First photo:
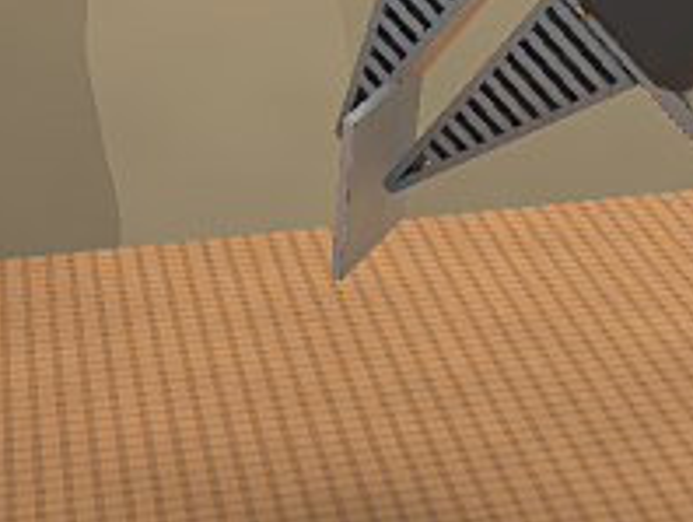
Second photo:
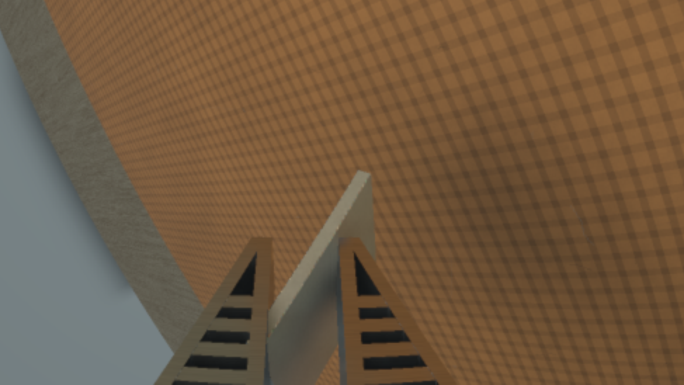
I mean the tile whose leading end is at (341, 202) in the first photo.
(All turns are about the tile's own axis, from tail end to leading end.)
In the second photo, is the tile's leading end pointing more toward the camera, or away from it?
away
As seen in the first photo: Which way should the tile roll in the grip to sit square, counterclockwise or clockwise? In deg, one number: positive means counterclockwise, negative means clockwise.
-29
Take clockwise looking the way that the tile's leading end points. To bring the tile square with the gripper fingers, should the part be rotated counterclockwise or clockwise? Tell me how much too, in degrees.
29° counterclockwise
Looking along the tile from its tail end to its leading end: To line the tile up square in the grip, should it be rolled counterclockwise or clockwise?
counterclockwise
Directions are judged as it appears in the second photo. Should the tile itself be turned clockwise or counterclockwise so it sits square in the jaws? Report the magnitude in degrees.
29° counterclockwise
